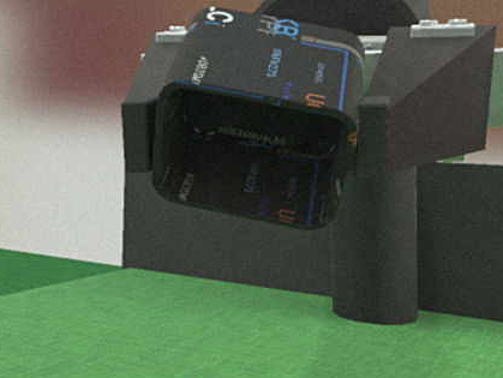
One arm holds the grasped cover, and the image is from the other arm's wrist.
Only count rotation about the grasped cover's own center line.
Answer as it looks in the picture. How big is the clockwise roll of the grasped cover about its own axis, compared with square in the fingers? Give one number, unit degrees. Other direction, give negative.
+14
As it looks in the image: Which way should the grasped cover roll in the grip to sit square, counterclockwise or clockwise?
counterclockwise
